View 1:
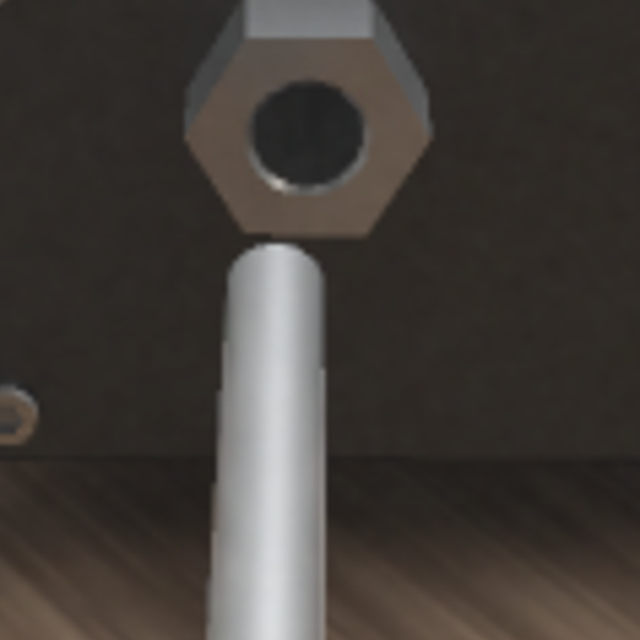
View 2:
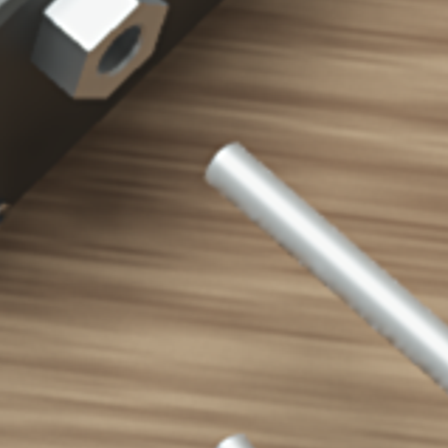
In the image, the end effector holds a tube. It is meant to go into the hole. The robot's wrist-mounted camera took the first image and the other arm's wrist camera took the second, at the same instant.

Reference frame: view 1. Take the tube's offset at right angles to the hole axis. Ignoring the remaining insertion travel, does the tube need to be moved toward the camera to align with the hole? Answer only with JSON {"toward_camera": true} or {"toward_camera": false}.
{"toward_camera": true}
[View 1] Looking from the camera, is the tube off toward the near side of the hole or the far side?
Far side
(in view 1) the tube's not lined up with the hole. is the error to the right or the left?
to the left
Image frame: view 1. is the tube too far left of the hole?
yes
